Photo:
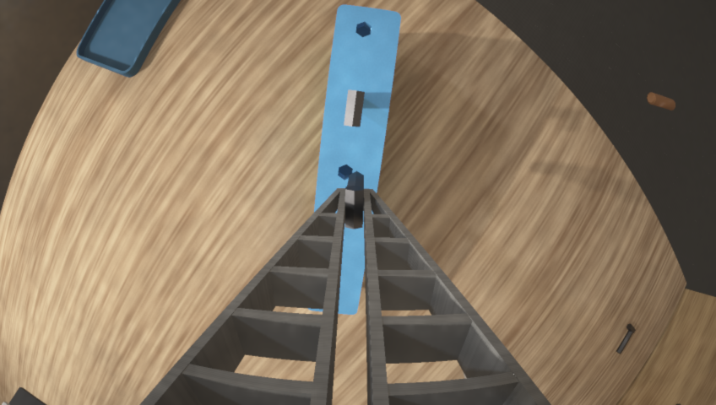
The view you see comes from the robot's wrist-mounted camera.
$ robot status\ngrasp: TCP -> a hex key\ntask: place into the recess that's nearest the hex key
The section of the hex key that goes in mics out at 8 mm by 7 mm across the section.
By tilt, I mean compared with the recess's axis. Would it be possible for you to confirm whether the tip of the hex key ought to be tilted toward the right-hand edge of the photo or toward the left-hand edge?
It ought to be tilted toward the left-hand edge.

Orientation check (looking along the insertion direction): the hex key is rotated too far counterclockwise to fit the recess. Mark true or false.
True

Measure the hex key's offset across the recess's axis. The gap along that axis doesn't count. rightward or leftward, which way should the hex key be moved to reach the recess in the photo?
leftward

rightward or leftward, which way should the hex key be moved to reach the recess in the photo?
leftward

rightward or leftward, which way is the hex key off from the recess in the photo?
rightward
